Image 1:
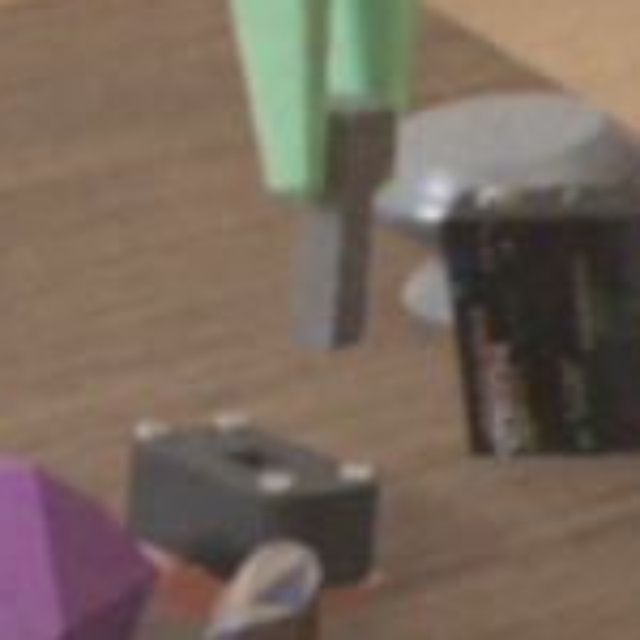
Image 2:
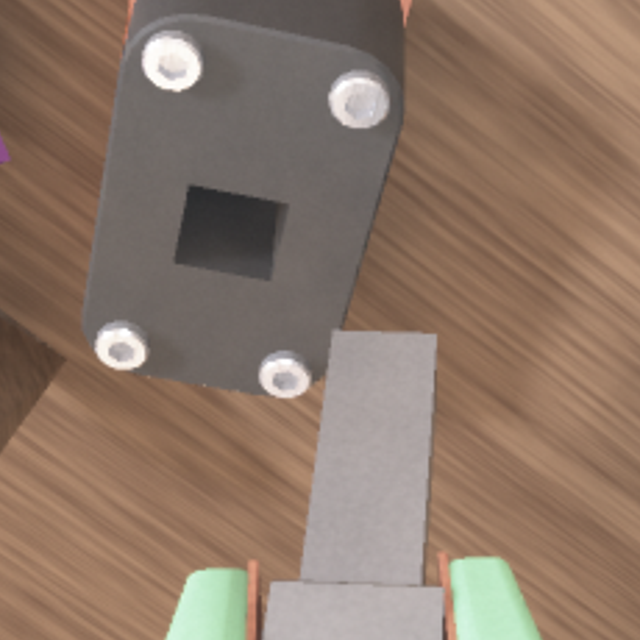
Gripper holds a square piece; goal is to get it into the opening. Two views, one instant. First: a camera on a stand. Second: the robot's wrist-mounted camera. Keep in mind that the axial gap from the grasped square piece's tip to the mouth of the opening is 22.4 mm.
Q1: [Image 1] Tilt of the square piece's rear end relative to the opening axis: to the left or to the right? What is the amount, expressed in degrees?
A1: 0.7° left

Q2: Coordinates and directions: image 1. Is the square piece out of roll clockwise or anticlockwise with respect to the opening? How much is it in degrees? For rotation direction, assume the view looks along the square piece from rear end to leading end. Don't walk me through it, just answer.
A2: 14.4° anticlockwise

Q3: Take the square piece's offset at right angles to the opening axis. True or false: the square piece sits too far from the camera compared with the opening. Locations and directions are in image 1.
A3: True

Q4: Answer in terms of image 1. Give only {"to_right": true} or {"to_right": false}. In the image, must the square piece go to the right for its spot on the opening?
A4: {"to_right": false}

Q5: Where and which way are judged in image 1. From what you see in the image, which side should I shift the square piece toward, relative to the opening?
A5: The left

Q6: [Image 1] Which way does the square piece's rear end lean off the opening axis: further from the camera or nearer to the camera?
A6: Nearer

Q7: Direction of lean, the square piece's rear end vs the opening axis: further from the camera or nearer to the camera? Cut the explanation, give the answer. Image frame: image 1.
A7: Nearer
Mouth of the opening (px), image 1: (257, 459)
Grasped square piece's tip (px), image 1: (325, 341)
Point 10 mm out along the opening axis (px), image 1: (261, 410)
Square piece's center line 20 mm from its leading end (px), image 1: (332, 246)
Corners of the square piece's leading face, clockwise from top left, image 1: (288, 339), (320, 330), (363, 342), (331, 352)
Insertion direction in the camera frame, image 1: [-0.10, 0.97, 0.22]
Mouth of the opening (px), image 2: (230, 234)
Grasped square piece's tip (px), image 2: (385, 369)
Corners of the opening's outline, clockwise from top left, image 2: (188, 184), (290, 204), (270, 281), (173, 263)
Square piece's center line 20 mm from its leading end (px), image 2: (372, 510)
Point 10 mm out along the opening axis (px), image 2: (224, 288)
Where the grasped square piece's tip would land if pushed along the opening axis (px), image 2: (385, 242)
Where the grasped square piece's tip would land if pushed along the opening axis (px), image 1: (316, 446)

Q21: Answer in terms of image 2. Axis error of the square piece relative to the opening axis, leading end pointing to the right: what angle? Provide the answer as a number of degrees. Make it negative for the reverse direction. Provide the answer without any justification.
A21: 3.6

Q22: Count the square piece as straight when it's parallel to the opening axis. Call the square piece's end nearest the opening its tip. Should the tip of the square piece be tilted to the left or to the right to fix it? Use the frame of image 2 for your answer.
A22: The tip should be tilted to the left.
